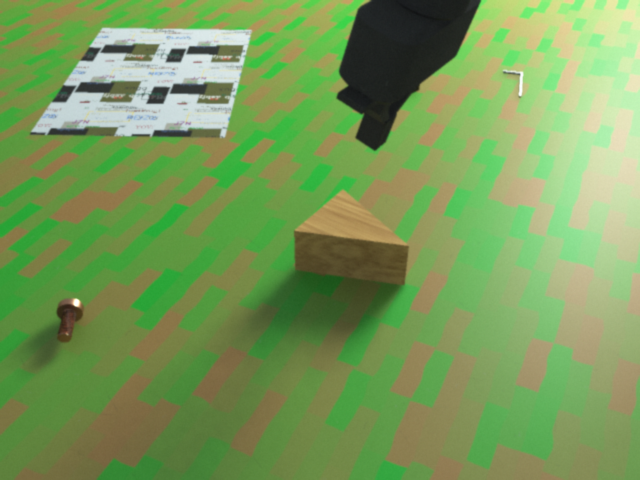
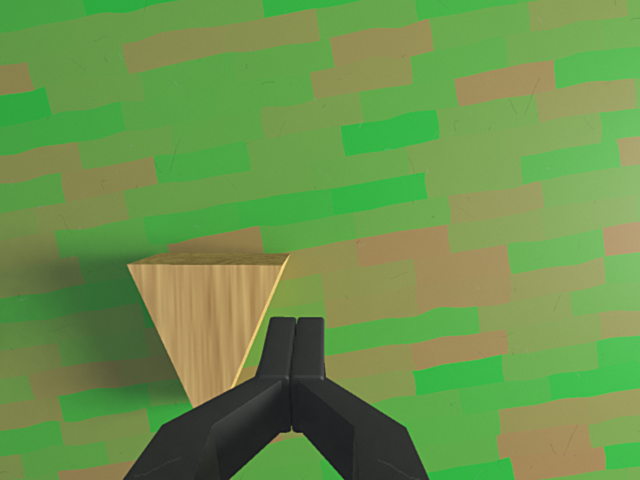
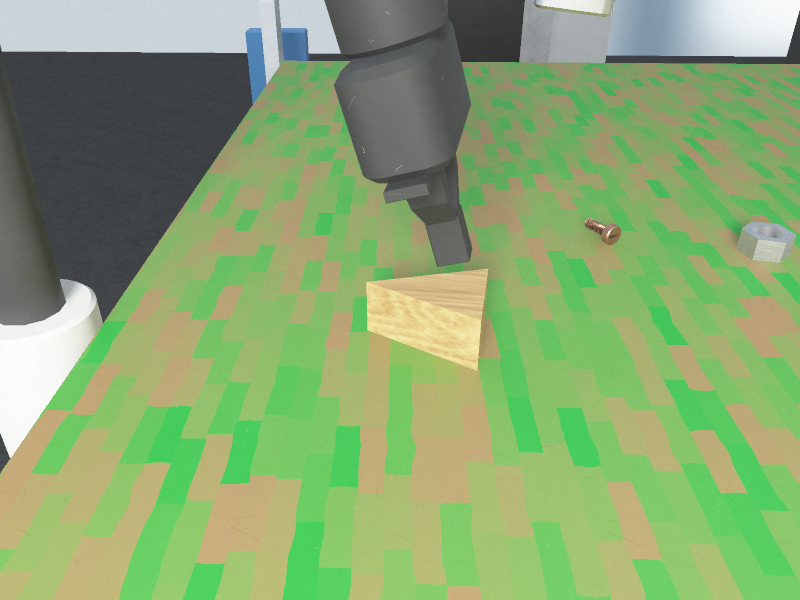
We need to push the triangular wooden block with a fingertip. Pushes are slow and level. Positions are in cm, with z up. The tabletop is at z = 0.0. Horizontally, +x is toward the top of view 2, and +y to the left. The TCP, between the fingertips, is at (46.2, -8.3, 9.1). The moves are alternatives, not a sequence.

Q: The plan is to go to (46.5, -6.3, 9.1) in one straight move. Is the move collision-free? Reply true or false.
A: true

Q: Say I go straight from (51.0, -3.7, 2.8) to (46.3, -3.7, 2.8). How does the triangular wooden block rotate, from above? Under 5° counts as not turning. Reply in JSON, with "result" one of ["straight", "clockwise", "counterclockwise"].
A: {"result": "straight"}

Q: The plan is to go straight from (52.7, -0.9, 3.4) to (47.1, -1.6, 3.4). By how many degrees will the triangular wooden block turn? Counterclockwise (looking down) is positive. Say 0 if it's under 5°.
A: 17

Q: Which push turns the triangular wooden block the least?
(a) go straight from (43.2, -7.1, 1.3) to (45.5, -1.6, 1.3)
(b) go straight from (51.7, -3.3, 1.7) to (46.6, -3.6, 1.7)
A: (b)

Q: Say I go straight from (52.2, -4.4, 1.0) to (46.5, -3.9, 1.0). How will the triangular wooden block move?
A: It slides along with almost no turn.

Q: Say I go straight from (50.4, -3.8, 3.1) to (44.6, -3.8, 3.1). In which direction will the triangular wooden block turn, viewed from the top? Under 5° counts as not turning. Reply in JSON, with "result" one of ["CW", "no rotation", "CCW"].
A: {"result": "no rotation"}

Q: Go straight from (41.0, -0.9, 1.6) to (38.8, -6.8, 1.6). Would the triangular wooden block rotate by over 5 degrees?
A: Yes

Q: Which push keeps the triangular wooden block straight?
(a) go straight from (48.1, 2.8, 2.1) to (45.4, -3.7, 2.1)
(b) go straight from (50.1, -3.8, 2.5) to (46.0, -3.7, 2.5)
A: (b)
